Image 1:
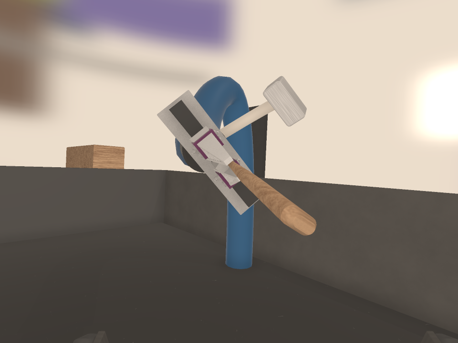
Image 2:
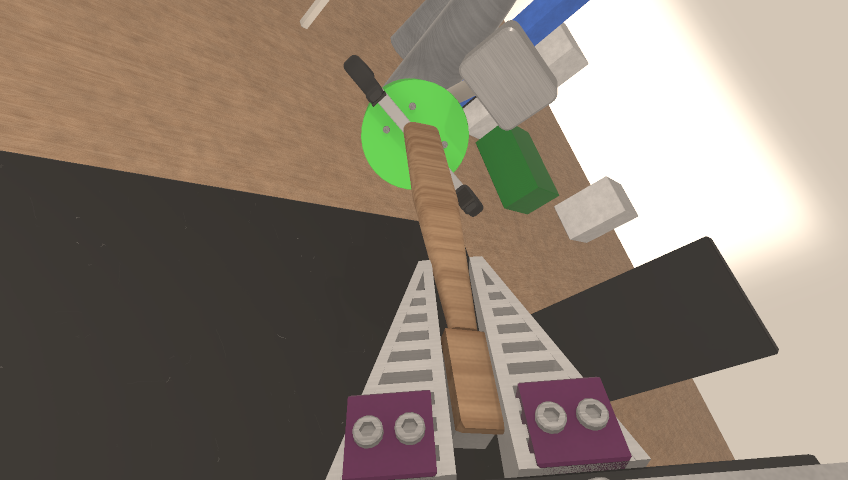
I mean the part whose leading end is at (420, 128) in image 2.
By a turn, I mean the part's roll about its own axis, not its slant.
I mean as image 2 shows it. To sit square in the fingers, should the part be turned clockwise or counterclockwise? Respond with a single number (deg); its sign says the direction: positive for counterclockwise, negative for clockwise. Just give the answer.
17

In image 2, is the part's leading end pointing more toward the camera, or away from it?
Away

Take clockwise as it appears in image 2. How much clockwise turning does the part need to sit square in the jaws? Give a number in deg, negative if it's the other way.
-17

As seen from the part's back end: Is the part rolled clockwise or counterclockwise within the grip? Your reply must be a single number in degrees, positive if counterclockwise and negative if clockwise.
-17

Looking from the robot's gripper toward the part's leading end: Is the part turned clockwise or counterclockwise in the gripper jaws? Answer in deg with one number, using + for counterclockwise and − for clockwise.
-17
